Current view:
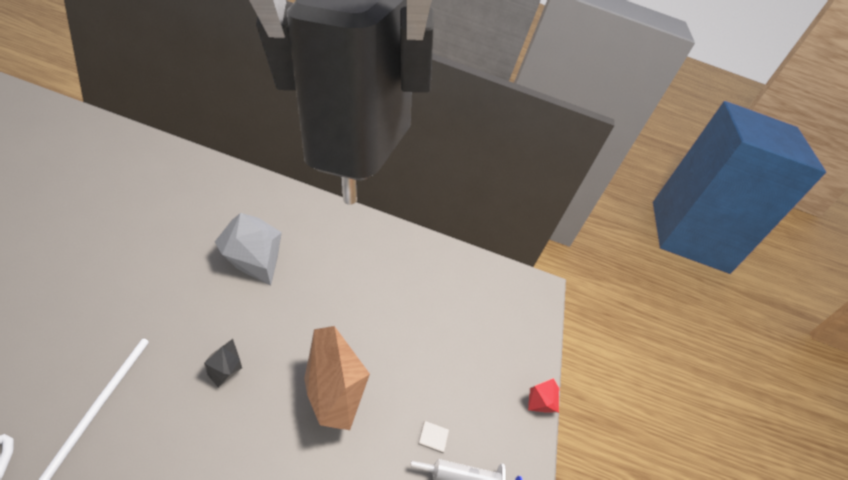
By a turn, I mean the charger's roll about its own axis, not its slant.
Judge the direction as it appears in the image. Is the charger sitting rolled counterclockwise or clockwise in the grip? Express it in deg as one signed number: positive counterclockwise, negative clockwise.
-19

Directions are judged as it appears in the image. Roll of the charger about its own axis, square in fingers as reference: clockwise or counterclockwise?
Clockwise

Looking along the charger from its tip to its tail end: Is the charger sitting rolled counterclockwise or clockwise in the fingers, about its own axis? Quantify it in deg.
19 degrees counterclockwise

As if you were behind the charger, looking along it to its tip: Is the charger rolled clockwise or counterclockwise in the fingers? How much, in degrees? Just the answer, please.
19 degrees clockwise

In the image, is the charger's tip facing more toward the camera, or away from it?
Away
